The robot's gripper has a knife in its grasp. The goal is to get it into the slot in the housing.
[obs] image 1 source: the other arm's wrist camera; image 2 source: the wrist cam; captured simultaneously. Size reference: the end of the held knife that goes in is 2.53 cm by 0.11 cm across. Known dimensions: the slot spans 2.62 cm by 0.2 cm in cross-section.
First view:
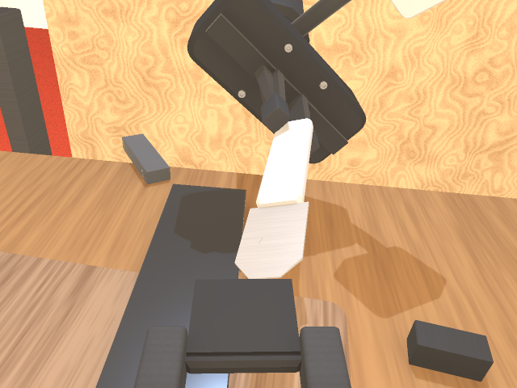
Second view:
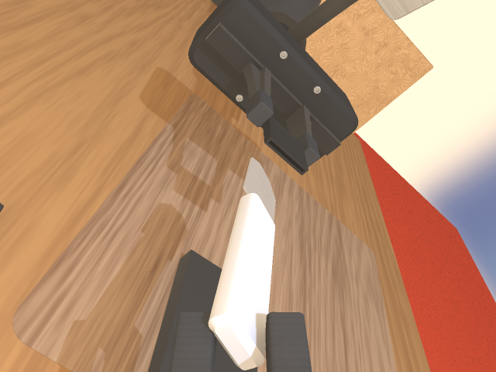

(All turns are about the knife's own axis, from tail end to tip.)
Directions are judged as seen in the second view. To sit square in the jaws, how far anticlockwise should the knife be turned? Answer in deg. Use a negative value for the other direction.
-28
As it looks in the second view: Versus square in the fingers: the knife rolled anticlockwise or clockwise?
anticlockwise
